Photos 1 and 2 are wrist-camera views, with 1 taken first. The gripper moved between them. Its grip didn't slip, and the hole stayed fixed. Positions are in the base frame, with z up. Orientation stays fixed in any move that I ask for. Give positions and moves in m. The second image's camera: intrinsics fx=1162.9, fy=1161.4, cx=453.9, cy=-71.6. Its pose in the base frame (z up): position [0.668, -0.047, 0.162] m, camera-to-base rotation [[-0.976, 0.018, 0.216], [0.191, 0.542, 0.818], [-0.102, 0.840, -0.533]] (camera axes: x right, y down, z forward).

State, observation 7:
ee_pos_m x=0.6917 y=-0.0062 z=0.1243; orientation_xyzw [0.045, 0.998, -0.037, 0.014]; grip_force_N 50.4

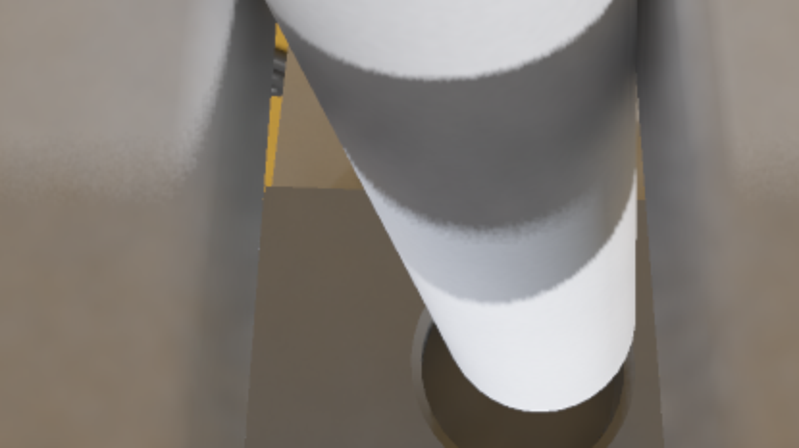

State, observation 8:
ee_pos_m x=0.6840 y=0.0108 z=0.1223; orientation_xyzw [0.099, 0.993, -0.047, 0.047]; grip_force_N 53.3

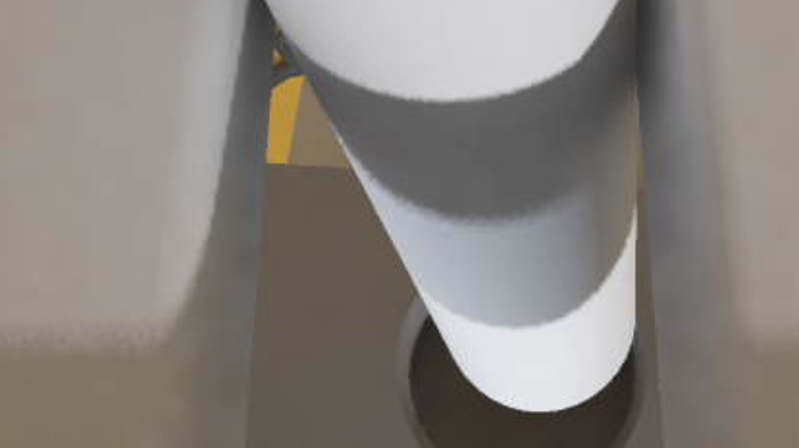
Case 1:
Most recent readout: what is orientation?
[0.099, 0.993, -0.047, 0.047]
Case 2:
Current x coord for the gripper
0.6840 m
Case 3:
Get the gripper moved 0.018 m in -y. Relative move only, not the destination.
x=0.0000 y=-0.0180 z=0.0000
